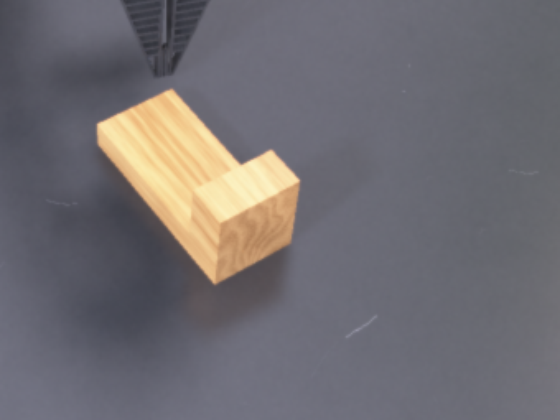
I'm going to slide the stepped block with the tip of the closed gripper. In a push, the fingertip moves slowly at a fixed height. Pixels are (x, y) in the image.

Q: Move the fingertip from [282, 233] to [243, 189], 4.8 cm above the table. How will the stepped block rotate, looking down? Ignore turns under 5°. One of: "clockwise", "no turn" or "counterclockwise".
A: no turn
